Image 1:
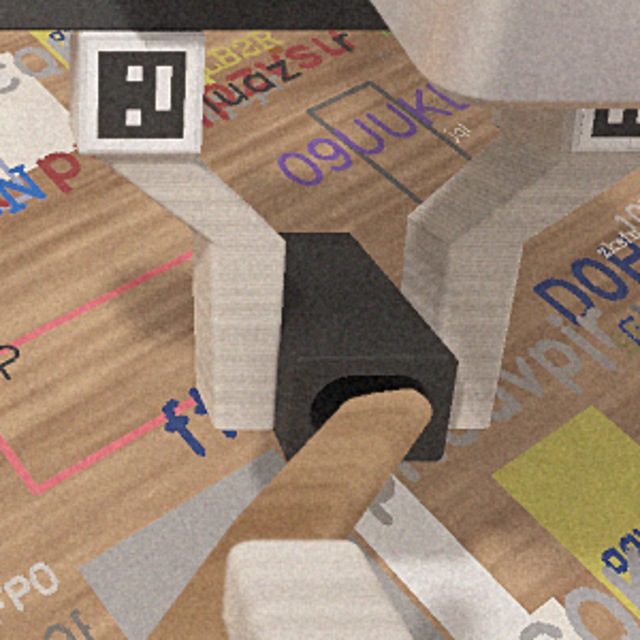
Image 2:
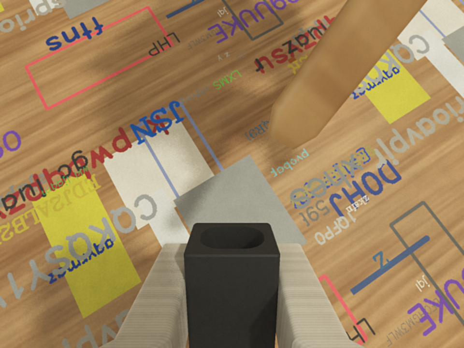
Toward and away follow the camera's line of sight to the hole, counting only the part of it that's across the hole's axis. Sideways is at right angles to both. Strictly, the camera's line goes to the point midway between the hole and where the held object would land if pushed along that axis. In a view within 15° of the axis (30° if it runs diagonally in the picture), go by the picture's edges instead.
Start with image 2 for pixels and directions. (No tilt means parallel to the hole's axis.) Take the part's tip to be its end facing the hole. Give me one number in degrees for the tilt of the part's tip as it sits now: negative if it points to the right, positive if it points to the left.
+34.1°
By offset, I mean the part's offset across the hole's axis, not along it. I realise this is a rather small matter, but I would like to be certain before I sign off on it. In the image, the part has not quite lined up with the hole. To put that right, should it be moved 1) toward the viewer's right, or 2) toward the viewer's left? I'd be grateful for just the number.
2
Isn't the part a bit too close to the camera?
Yes
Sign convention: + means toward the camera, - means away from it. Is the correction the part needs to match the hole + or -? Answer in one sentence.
The correction is -.
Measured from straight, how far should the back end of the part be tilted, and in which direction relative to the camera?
4.7°, away from the camera
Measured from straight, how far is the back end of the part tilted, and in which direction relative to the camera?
4.7°, toward the camera
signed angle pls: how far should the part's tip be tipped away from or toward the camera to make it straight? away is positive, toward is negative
-4.7°
